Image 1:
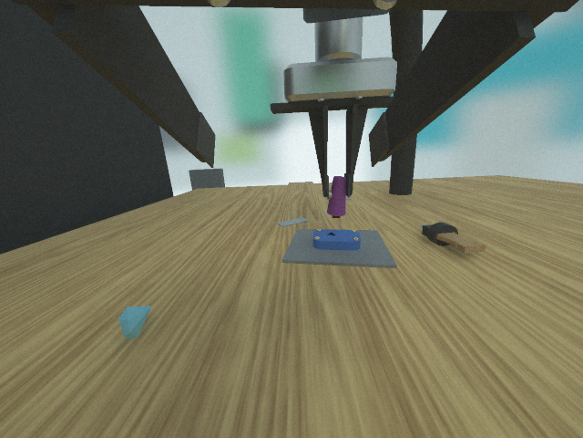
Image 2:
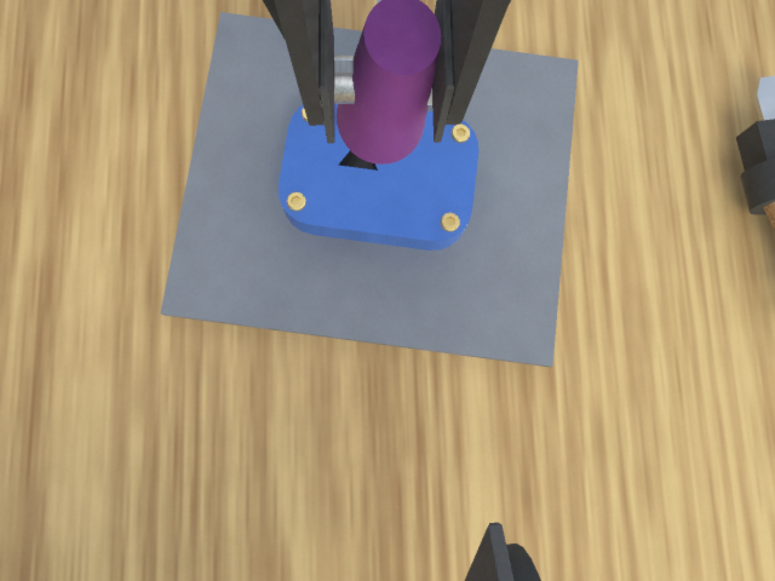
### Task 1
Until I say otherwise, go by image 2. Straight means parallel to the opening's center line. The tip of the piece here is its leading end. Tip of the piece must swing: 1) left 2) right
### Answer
2
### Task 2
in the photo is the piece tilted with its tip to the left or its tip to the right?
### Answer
left
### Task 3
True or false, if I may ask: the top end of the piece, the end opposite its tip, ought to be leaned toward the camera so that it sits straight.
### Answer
False
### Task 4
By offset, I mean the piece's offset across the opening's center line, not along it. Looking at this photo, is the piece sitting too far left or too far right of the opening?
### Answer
It's sitting too far right.
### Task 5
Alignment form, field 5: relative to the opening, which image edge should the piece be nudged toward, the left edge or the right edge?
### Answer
Left edge
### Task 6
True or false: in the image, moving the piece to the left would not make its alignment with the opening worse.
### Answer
True
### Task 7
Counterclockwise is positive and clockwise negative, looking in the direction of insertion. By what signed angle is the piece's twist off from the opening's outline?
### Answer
+9°
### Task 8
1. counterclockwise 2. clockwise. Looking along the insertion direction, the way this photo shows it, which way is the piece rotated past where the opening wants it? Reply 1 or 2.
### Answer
1
